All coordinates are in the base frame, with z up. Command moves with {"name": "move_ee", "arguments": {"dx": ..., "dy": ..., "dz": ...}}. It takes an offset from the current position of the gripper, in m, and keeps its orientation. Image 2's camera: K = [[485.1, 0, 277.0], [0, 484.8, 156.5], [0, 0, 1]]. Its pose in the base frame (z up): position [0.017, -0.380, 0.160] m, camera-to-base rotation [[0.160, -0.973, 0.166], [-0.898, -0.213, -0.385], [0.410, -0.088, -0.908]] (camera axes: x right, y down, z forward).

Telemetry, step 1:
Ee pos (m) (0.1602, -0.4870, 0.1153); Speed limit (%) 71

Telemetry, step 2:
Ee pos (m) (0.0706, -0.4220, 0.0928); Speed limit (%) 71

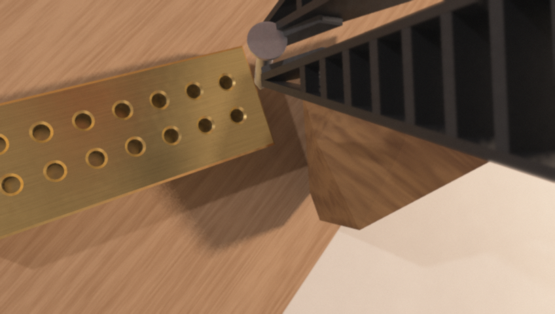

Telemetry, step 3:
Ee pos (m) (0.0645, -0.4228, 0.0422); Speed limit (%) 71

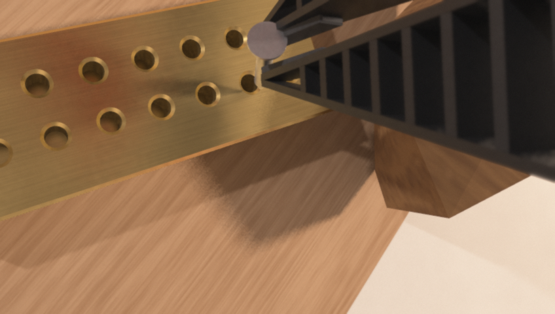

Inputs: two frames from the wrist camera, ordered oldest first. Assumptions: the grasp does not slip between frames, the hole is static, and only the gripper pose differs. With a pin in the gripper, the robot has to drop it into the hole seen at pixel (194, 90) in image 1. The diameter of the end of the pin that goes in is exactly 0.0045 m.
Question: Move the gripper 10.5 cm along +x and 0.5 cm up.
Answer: {"name": "move_ee", "arguments": {"dx": 0.1050, "dy": 0.0000, "dz": 0.0050}}

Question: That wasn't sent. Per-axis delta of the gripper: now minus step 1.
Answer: (-0.0957, 0.0642, -0.0731)
